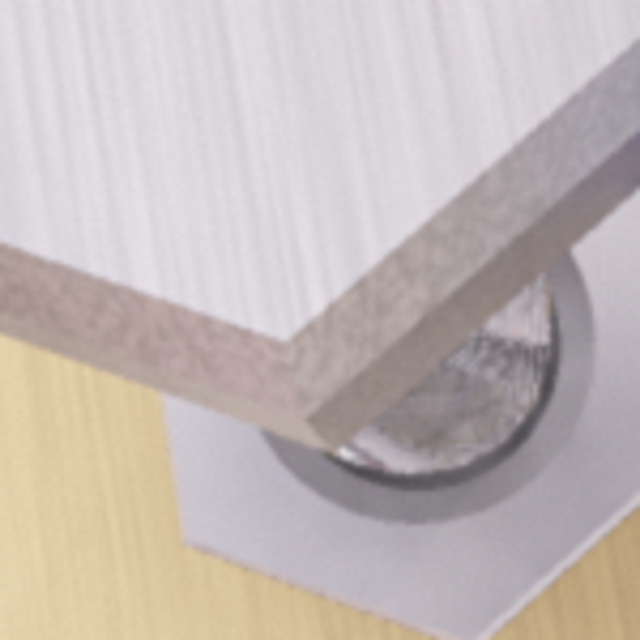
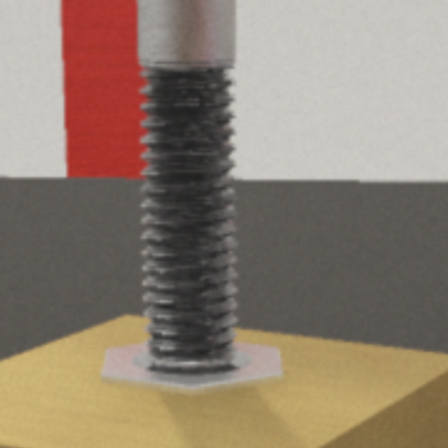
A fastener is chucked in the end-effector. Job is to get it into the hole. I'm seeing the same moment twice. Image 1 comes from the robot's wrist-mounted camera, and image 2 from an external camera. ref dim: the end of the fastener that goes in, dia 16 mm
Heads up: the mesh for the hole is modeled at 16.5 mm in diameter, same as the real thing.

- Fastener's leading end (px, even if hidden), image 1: (414,336)
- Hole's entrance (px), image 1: (416,340)
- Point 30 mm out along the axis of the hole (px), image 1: (380,259)
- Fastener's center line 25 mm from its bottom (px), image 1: (383,268)
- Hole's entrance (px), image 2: (192,359)
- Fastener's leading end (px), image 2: (190,358)
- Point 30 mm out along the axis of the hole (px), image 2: (190,179)
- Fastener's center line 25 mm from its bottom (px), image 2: (189,209)
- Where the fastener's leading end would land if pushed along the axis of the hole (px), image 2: (190,359)
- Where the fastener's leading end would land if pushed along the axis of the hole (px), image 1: (414,336)

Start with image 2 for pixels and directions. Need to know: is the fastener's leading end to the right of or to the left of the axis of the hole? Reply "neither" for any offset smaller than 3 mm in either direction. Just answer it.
neither
